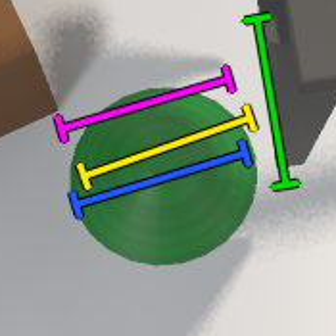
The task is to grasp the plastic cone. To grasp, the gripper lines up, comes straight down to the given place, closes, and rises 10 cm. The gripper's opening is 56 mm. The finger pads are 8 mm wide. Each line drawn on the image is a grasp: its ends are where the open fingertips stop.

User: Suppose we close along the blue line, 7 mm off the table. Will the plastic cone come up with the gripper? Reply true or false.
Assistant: false
